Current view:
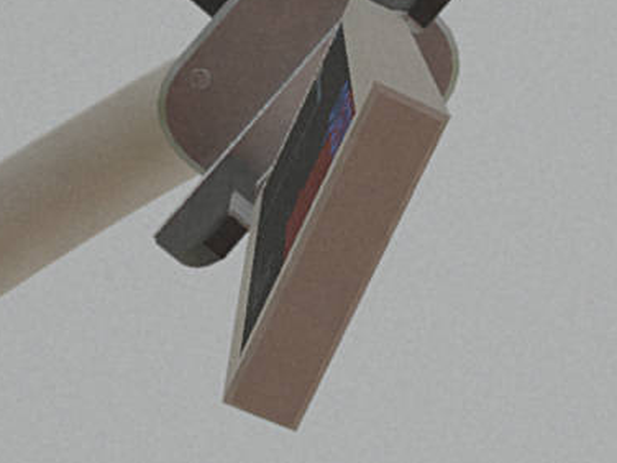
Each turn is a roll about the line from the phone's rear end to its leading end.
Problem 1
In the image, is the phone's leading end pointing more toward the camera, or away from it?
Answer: toward
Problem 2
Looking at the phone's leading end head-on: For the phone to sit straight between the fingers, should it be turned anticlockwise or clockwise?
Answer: clockwise
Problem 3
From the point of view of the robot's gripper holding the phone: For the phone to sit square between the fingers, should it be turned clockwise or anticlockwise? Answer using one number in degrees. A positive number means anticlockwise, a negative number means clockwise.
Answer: 16
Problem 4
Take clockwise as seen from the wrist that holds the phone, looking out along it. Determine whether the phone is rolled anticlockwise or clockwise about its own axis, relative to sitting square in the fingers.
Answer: clockwise
